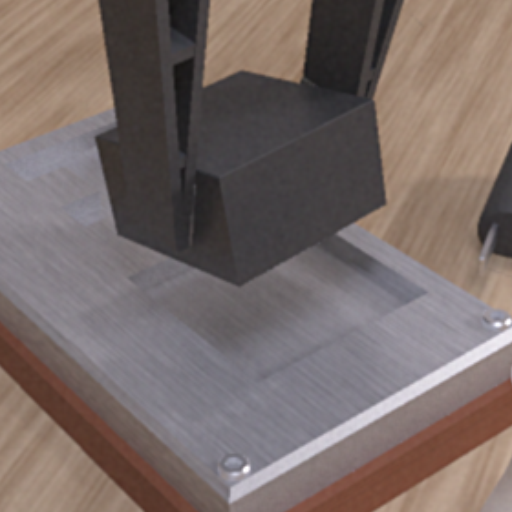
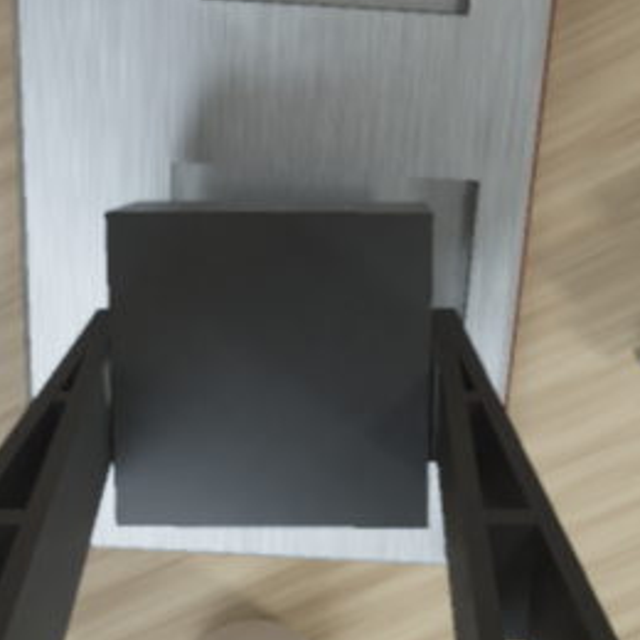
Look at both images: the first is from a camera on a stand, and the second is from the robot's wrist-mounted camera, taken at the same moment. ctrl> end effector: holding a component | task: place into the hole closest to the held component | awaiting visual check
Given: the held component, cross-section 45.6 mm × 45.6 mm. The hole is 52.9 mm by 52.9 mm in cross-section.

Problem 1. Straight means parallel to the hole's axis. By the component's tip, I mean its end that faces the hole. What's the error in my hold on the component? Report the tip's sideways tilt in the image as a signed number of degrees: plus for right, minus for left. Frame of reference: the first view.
8°

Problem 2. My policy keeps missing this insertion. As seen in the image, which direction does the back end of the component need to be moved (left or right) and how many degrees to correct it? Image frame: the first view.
Right, 8 degrees

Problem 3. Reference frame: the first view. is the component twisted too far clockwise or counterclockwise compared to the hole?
counterclockwise

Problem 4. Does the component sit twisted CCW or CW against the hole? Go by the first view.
It sits twisted 3° CCW.

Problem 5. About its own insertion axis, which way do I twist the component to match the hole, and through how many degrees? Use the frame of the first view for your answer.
Clockwise, through 3 degrees.

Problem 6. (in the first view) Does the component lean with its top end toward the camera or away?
away

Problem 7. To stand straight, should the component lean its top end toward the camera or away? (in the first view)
toward

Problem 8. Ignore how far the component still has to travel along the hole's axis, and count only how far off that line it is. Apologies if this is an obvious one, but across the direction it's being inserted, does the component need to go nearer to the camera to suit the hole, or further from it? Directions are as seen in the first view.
further

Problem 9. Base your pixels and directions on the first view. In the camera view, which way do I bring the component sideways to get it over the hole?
To the right

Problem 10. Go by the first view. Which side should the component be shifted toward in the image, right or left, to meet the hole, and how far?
Right, 5.7 mm
